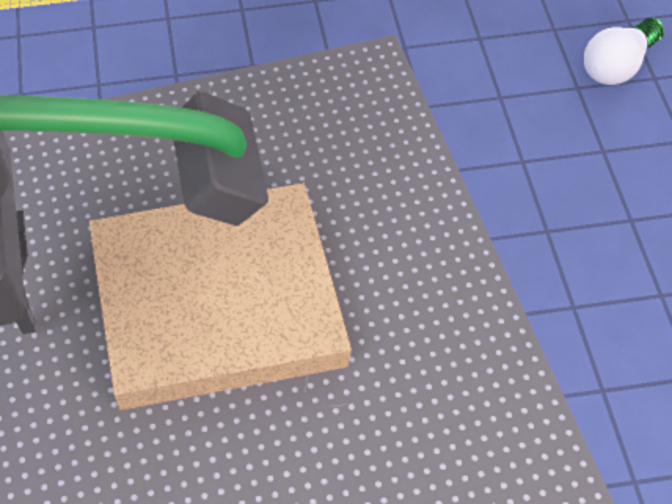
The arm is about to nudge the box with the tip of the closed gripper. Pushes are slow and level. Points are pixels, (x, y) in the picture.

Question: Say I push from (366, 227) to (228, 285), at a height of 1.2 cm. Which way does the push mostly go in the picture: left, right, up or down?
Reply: left

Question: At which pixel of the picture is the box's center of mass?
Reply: (215, 292)

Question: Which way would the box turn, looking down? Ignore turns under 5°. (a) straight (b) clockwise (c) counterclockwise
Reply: a
